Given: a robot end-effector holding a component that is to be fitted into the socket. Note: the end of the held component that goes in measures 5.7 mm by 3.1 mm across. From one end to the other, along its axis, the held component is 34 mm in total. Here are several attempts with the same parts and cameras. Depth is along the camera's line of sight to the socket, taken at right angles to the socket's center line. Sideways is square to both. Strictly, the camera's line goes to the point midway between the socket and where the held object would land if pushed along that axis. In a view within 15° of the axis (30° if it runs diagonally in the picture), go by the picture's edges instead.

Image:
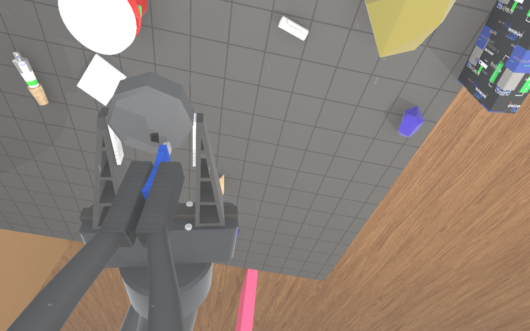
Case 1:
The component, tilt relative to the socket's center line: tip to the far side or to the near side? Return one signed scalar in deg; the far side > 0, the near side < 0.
-5

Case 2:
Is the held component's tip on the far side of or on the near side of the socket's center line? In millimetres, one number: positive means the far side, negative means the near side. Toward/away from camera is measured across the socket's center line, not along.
2.1

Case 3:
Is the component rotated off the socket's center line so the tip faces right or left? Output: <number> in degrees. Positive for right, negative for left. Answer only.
7

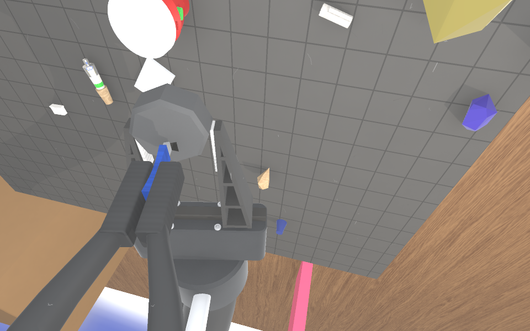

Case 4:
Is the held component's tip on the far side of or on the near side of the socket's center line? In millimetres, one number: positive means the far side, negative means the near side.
-0.9

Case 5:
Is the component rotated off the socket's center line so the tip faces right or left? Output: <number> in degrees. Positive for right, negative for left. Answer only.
0

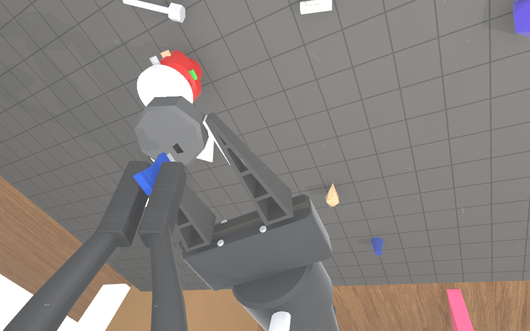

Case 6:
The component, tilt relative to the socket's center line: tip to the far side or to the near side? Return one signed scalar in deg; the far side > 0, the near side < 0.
12

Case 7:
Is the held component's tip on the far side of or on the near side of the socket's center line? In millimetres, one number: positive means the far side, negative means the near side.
-0.6

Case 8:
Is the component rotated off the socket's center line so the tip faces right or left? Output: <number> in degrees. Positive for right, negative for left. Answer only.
8

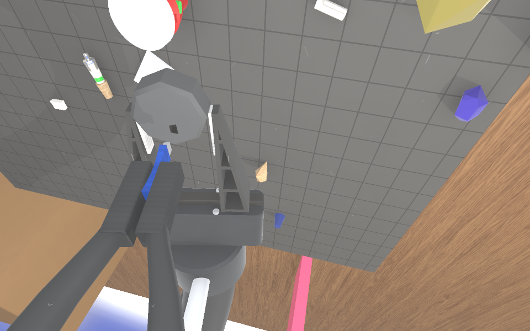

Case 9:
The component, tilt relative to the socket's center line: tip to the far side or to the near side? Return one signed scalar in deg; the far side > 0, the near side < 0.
0

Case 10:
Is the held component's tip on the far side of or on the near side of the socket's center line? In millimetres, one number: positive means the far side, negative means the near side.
0.0

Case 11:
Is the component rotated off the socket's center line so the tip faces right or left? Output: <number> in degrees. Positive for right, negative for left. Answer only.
0

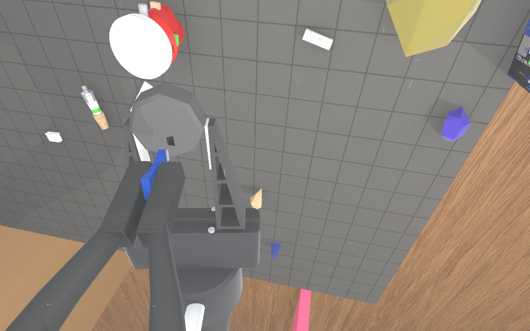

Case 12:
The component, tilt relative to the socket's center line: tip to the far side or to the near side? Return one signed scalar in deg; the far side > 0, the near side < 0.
11

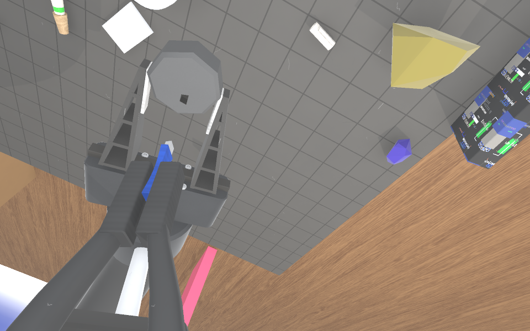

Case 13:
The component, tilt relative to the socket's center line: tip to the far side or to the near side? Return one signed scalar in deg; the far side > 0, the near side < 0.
-3

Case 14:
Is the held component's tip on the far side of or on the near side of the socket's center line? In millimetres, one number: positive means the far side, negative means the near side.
8.2

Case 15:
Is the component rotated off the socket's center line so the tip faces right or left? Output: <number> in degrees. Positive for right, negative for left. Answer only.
1

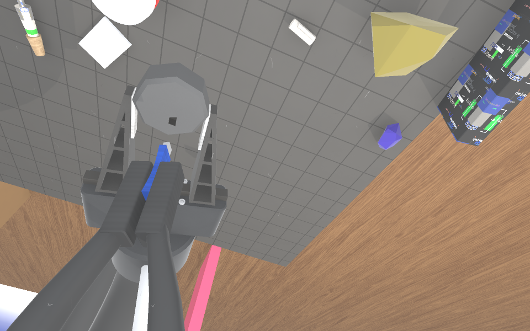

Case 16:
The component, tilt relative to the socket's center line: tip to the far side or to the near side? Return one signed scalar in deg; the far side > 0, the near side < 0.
0

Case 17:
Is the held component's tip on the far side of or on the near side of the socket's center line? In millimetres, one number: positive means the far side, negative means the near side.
-1.3

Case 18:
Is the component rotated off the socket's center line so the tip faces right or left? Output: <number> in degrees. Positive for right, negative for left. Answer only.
6

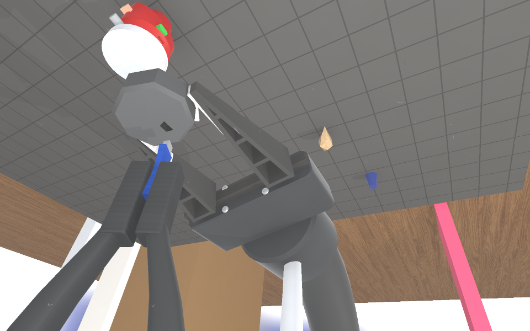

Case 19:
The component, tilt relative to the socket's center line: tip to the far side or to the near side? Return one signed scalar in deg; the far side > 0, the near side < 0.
-8

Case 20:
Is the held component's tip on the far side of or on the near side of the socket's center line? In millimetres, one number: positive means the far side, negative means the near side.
1.8

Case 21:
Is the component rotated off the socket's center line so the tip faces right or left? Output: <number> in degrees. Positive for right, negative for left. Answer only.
5
